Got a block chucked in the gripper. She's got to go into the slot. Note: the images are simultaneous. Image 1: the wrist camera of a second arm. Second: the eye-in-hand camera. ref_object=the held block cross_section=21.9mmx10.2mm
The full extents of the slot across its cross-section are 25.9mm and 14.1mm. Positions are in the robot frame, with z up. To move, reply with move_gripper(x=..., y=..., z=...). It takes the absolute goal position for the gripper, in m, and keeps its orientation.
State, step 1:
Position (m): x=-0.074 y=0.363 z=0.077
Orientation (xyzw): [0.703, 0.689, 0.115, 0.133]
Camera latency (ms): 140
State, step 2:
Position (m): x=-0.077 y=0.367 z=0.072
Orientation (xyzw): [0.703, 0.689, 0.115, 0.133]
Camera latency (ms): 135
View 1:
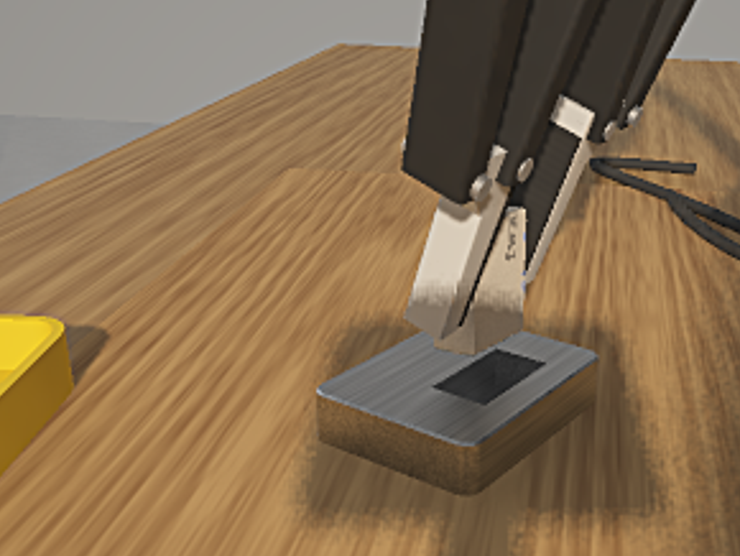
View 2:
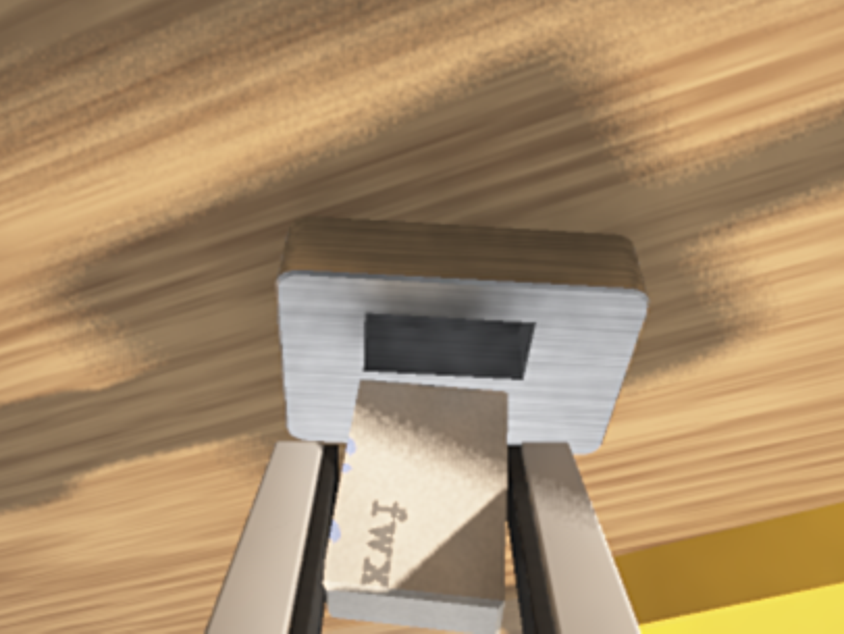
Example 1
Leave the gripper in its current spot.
move_gripper(x=-0.077, y=0.367, z=0.072)
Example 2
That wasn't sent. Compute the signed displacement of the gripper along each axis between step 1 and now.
x=-0.003 y=0.004 z=-0.005
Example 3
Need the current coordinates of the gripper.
x=-0.077 y=0.367 z=0.072
